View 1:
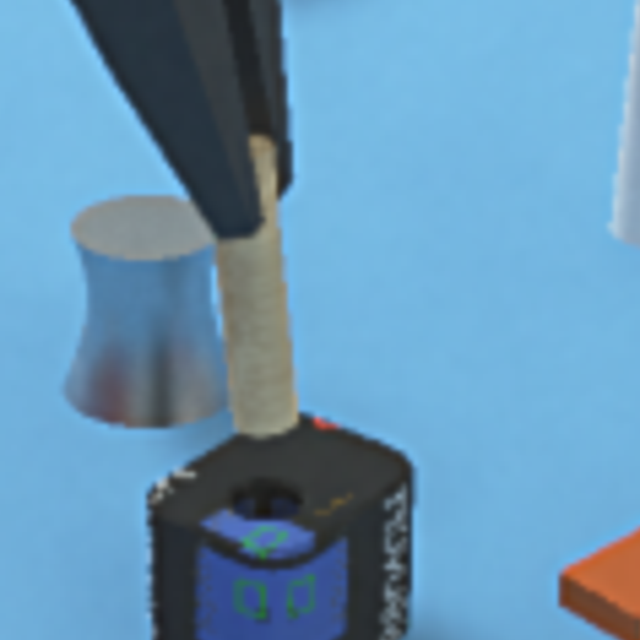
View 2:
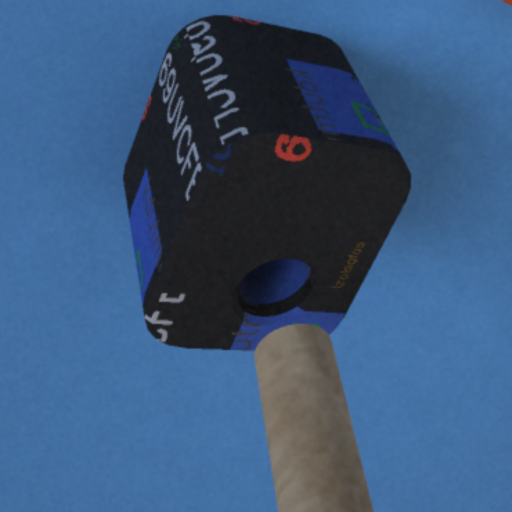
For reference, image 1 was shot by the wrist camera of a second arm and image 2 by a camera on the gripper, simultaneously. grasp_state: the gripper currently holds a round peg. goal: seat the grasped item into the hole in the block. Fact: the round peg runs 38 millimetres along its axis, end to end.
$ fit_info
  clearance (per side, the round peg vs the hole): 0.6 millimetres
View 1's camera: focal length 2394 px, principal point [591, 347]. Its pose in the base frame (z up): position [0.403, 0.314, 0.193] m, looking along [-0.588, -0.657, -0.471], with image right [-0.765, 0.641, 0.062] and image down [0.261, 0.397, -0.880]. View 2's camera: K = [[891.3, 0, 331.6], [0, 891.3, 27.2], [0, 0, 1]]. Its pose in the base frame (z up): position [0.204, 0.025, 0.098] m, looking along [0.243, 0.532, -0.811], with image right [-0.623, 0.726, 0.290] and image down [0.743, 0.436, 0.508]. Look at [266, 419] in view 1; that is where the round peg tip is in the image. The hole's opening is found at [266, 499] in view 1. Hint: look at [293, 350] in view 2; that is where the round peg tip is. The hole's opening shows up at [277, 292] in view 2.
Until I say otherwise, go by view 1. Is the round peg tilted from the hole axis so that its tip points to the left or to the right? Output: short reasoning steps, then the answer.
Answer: Tip at [266, 419]
20 mm back along its center line: [251, 280]
If it were straight, that would be at [265, 281]
The difference has a component of 14.2 px to the left
At about 8.07 px/mm, that's 14.2 / 8.07 = 1.8 mm
Its back end leans asin(1.8 / 20) = 5° that way, so its tip points to the right
Answer: right
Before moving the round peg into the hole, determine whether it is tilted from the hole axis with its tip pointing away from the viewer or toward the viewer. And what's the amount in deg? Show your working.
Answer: If it were straight, the round peg would be seen about 60° from end-on
It's seen about 61° from end-on
Its back end leans 61 - 60 = 1° away from the viewer, so its tip points toward the viewer
Answer: 1 deg toward
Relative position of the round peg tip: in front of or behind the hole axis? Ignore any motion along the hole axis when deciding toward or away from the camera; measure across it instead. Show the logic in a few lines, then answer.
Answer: View 1: tip at [266, 419], hole at [266, 499]
View 2: tip at [293, 350], hole at [277, 292]
Let g be the gap along the axis, d the offset away from view 1's camera, and s the offset to the right in view 1
s ≈ 0.0 mm
In view 1 it looks 10.2 mm out along the axis: 0.85 g + 0.53 d = 10.2
In view 2 it looks 6.3 mm out along the axis: 0.76 g - 0.65 d - 0.07 s = 6.3
Solving: g = 10.4 mm, d = 2.5 mm
Answer: behind
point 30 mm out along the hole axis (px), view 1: [265, 293]
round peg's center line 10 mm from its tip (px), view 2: [310, 434]
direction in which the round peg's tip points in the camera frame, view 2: [-0.20, -0.52, 0.83]
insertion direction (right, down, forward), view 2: [-0.29, -0.51, 0.81]
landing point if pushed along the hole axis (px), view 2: [270, 279]
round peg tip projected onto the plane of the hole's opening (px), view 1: [266, 488]
